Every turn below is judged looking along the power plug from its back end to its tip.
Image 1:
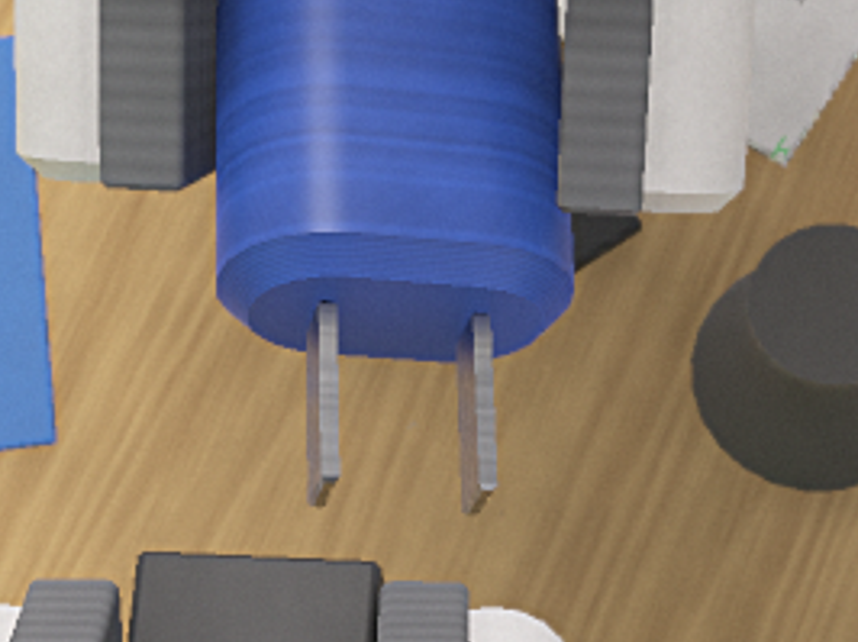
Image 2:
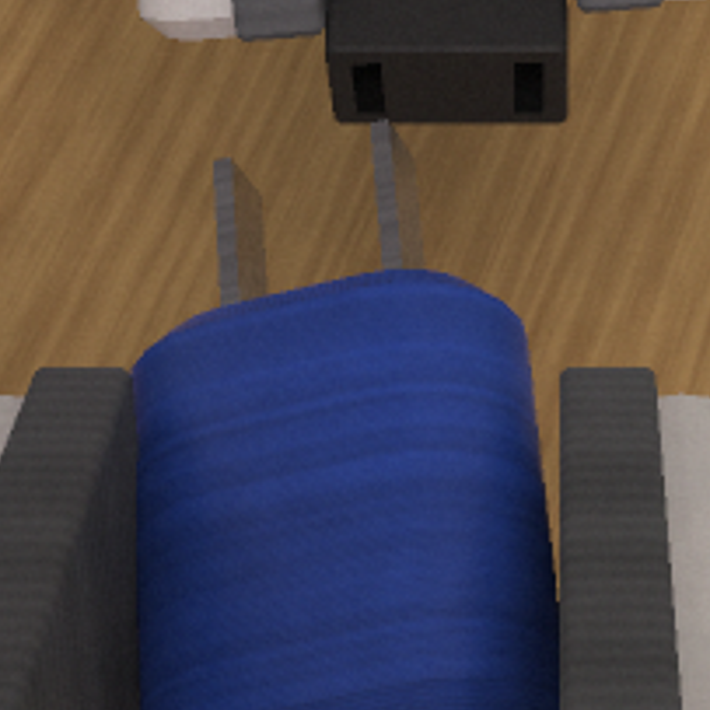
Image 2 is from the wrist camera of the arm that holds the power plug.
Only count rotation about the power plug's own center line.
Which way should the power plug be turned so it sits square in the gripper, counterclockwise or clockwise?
clockwise
